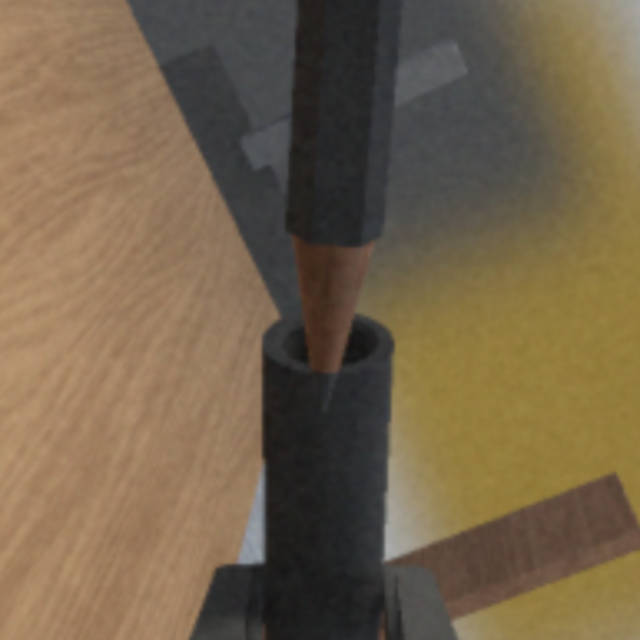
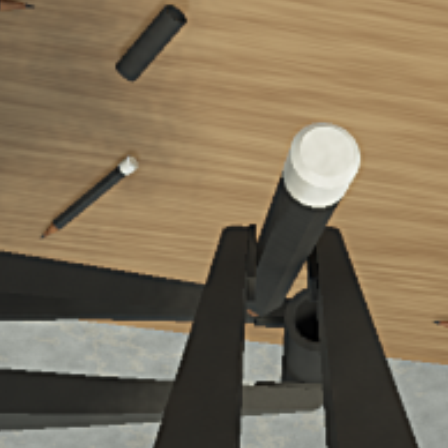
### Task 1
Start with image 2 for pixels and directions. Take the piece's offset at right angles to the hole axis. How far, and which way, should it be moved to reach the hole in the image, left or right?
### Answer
13.2 mm right
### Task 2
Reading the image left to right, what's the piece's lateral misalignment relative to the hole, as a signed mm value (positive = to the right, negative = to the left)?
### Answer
-13.2 mm
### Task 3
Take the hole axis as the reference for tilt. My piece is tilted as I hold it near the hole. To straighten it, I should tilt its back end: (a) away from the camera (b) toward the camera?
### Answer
a
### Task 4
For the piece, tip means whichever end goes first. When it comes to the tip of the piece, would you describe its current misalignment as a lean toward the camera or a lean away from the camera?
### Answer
Away
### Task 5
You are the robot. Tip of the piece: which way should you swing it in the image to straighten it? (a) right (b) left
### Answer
a
